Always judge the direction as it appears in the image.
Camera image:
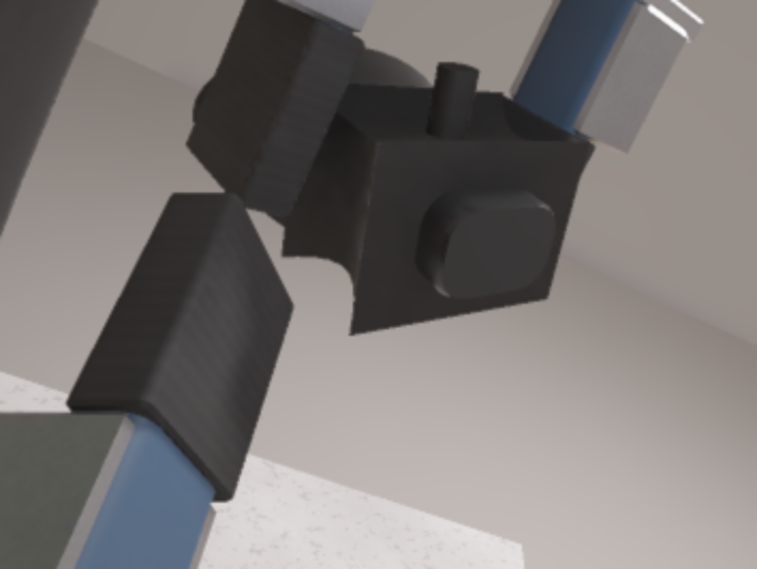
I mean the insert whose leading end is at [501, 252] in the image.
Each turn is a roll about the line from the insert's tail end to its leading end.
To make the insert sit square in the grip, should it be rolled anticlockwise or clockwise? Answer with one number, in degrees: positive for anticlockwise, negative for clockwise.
-17
